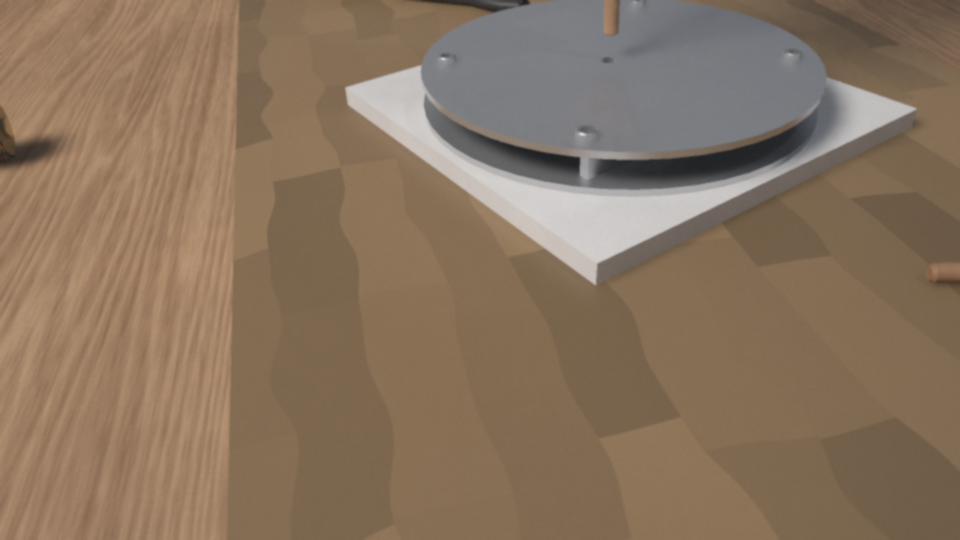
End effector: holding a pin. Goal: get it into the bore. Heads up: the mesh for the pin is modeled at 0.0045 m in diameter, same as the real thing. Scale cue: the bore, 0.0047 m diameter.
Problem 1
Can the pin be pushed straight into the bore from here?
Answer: No. Swing the pin's tail end 2.3° to the right and 3.2° nearer to the camera, pivoting on its lower end. Shift the pin 0.6 mm to the left and 1.0 mm nearer to the camera. Then guide it straight in.
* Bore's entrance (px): (607, 60)
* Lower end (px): (611, 34)
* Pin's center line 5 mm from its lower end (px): (611, 17)
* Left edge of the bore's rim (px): (599, 59)
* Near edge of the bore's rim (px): (607, 63)
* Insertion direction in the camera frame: [0.04, 0.80, 0.60]
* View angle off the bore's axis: 68.5°
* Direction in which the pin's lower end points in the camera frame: [0.07, 0.83, 0.55]
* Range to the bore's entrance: 24.2 cm
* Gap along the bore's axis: 7.5 mm
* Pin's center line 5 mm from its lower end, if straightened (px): (612, 18)
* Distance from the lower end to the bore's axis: 1.2 mm
